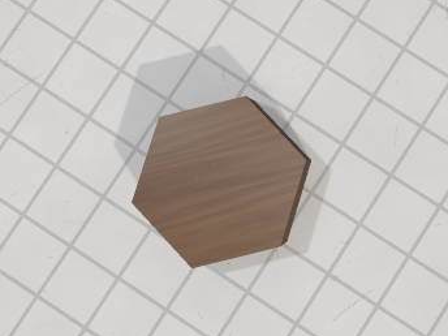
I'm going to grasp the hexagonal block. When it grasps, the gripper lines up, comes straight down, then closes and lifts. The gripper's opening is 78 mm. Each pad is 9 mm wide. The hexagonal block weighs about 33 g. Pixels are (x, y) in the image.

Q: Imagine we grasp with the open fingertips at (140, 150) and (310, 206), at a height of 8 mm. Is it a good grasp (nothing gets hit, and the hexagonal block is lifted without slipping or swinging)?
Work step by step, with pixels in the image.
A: Way in: clear.
The fingers overlap it by 7 mm from their tips.
Width at the pads: 65 mm
Once gripped, the pads press on it head-on.
Weight: about 33 g
Center of mass: (224, 180), 1 mm horizontally from the middle of where it's gripped
The pads can hold that.
Answer: Yes.
